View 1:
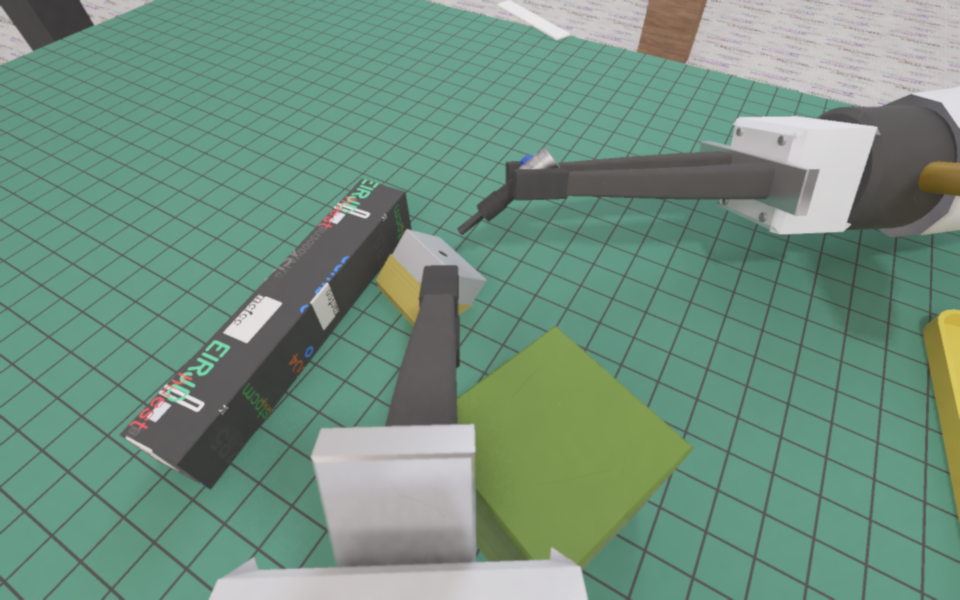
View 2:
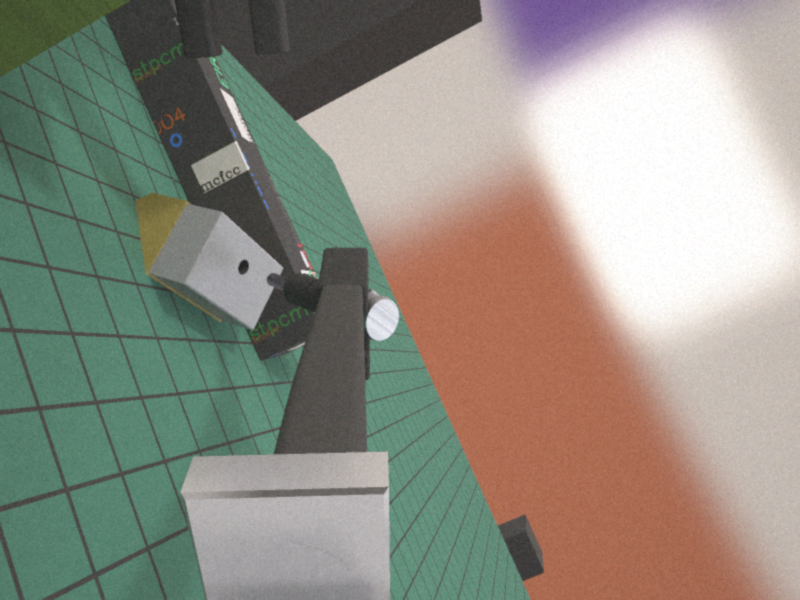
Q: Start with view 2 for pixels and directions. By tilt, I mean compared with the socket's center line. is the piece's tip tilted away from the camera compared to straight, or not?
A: yes
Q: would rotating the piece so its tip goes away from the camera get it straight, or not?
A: no
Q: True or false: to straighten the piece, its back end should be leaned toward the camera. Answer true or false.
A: false
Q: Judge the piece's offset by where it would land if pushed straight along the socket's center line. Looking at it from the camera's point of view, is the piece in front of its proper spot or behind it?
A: front
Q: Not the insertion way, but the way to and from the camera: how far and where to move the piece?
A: 1 mm farther from the camera
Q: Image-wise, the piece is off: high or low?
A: Low
